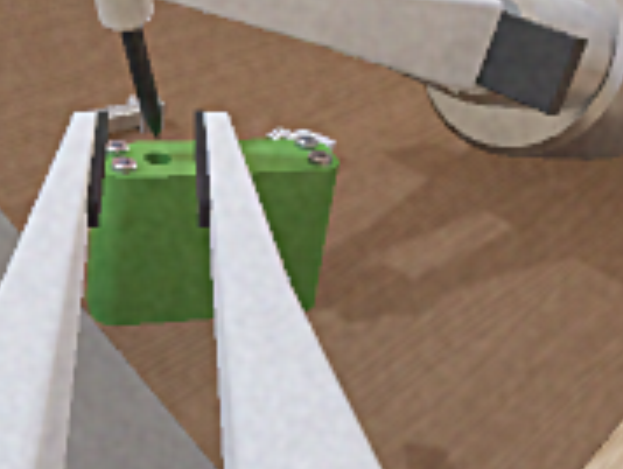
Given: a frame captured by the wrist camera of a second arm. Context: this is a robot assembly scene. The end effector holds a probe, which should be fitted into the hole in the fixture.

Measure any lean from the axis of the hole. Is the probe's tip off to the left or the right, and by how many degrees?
The right, 15°
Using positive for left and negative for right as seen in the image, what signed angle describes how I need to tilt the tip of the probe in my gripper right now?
15°
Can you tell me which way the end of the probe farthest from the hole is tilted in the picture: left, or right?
Left
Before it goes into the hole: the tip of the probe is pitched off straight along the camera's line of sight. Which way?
Away from the lens
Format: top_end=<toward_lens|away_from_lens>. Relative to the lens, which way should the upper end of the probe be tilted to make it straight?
top_end=away_from_lens
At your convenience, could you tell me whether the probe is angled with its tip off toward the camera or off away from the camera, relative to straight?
Away
